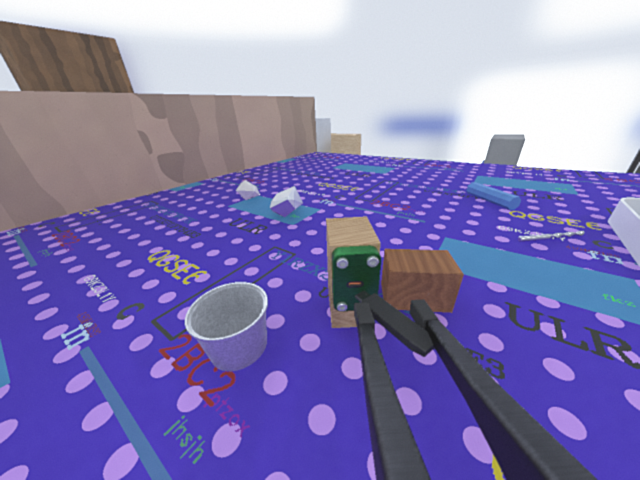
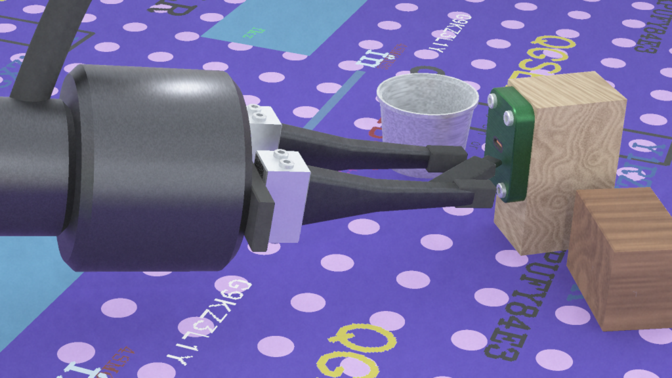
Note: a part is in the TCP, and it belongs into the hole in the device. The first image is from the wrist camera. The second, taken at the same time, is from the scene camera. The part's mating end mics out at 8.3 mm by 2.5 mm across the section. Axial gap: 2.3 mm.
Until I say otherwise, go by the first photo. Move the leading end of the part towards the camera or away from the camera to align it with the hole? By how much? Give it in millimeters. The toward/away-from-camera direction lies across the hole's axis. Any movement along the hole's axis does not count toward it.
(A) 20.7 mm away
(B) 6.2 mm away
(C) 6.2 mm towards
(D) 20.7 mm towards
C

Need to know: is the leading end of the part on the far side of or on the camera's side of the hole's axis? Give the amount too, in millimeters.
far side, 6.2 mm

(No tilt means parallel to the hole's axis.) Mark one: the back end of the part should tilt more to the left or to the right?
left

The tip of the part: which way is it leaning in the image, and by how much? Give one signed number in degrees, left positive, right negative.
32°

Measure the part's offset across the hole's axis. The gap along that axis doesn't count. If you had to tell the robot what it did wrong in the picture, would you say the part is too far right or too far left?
I'd say it's too far right.
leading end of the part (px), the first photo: (359,293)
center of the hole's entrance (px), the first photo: (355,284)
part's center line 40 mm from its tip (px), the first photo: (416,338)
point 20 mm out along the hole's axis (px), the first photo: (361,308)
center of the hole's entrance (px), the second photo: (498,144)
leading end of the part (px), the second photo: (494,159)
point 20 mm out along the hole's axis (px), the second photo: (453,149)
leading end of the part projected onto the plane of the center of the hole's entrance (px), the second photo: (499,159)
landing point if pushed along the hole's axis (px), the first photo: (359,291)
